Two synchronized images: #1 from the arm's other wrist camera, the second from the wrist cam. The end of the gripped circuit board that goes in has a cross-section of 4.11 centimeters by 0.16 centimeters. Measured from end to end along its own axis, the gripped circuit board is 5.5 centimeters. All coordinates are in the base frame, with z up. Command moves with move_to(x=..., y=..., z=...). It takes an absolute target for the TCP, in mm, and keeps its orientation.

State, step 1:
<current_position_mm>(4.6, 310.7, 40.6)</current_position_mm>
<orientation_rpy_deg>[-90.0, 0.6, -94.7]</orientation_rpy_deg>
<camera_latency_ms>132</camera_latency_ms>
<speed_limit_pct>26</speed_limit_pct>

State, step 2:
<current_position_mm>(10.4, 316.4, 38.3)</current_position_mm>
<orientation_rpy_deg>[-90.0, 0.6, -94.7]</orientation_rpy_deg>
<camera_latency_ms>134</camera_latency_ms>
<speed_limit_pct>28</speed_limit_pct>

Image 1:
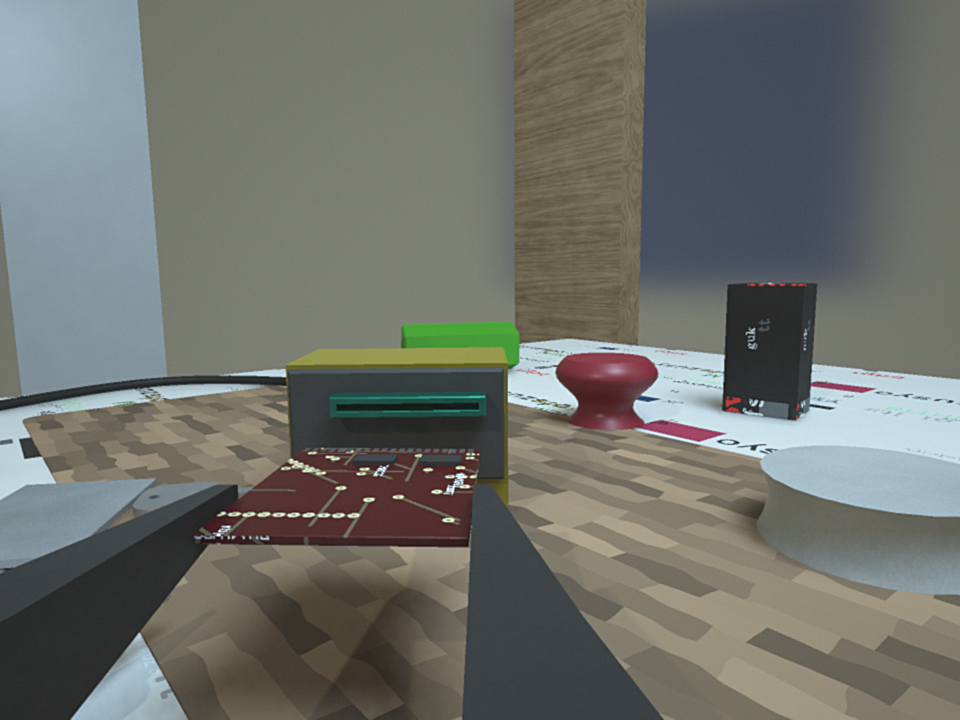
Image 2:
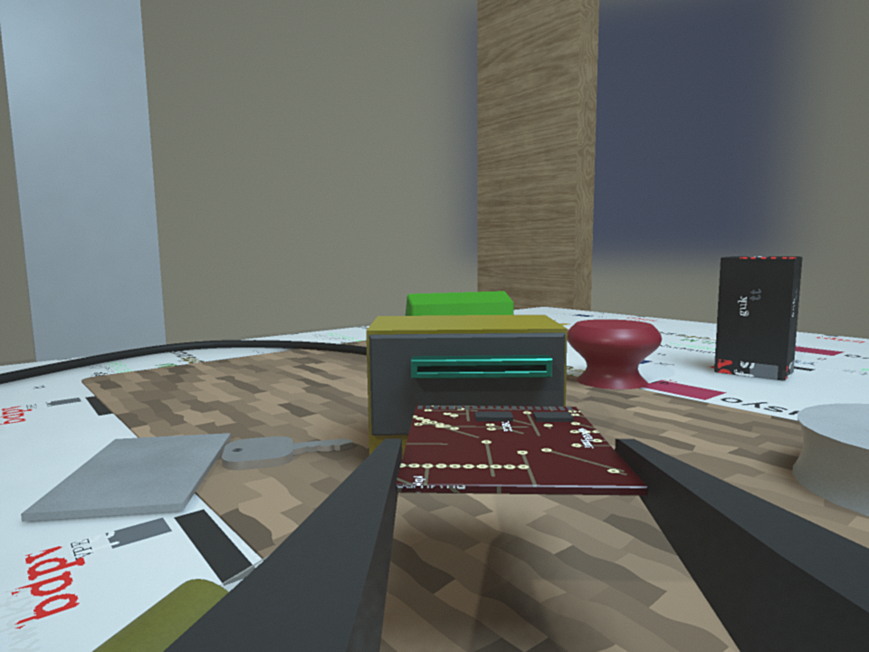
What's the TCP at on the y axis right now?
316.4 mm

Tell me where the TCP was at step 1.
(4.6, 310.7, 40.6)
